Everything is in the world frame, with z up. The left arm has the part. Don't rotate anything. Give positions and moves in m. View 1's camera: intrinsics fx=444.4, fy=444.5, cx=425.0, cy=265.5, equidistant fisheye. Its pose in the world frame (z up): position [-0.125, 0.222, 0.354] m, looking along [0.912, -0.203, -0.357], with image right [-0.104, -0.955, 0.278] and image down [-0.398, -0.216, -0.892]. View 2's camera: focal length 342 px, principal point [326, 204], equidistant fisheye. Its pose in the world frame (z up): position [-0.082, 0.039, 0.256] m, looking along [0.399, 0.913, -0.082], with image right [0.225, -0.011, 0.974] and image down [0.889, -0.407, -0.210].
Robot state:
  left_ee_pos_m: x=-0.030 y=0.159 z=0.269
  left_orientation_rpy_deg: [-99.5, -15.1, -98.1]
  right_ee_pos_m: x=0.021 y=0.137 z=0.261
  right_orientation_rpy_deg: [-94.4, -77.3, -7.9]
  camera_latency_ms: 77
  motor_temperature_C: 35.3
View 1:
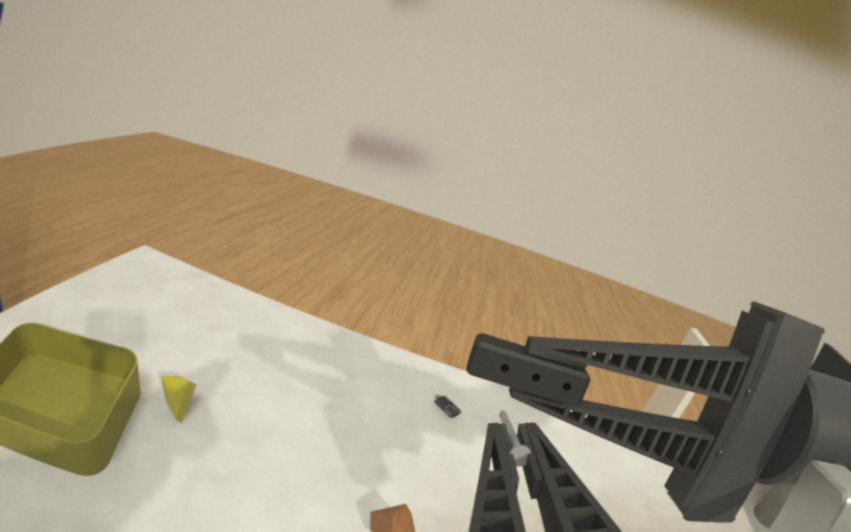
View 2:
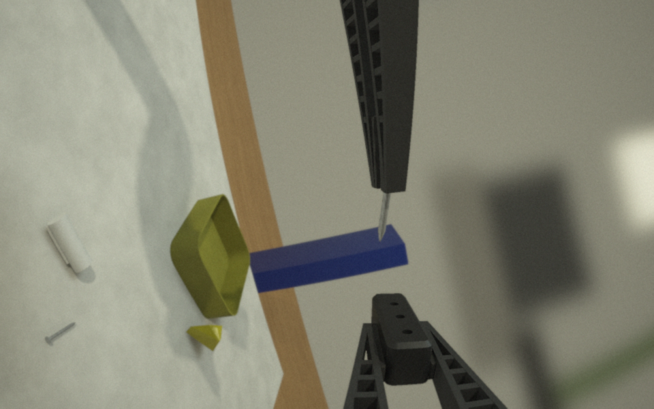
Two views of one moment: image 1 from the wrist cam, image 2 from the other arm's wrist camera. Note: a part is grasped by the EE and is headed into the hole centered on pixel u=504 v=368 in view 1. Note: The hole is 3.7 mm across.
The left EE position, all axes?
x=-0.030 y=0.159 z=0.269
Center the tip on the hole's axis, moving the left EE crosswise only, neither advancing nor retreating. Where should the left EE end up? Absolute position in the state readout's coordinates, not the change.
x=-0.028 y=0.160 z=0.276
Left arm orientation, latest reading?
[-99.5, -15.1, -98.1]
